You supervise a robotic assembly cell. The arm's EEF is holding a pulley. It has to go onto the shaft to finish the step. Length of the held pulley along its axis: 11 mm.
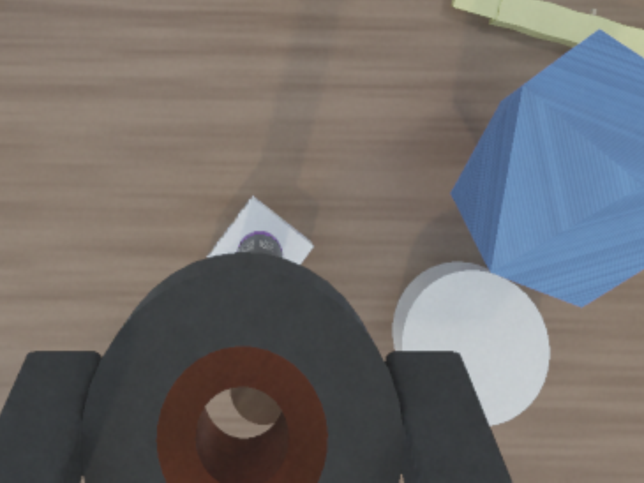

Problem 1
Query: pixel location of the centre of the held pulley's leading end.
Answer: (244, 394)
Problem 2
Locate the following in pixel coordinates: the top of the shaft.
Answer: (263, 388)
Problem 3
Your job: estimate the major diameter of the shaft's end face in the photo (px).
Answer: 72 px
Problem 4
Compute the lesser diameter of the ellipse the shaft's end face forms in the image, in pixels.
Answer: 67 px
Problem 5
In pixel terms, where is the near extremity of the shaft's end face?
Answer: (263, 352)
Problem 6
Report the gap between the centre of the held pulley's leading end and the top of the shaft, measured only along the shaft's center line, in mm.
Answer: 3 mm
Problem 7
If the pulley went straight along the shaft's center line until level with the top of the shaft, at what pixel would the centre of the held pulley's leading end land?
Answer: (244, 385)
